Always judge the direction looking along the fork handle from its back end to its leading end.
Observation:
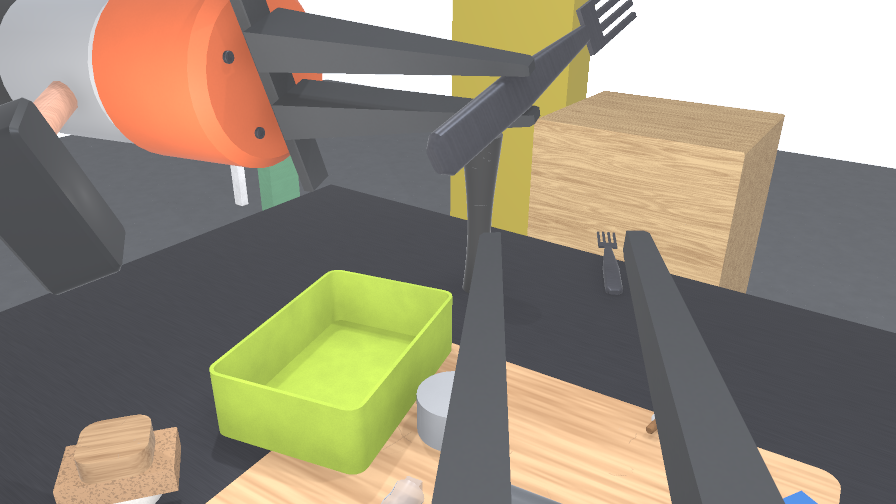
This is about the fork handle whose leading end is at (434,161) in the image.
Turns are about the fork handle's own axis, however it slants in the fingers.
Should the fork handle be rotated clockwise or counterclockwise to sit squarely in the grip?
Counterclockwise
